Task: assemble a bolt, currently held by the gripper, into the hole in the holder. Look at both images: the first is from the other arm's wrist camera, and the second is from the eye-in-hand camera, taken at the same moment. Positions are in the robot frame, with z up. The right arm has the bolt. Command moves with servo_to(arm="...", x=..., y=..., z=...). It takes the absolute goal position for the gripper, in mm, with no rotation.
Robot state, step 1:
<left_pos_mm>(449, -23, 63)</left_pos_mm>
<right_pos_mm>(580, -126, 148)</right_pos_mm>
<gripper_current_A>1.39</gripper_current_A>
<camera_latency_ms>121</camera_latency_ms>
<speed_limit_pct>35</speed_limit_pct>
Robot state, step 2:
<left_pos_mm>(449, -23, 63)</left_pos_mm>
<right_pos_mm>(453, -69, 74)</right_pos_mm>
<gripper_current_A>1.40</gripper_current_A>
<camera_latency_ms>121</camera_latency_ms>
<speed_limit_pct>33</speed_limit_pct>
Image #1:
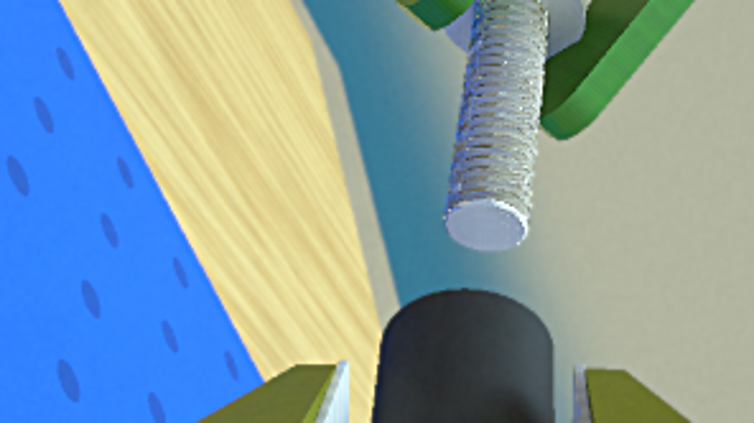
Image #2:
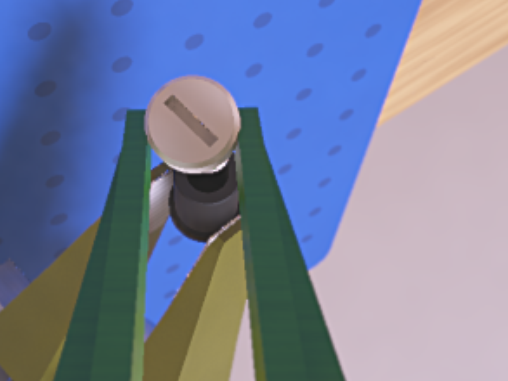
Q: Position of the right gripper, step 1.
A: (580, -126, 148)
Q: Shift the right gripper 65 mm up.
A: servo_to(arm="right", x=453, y=-69, z=139)
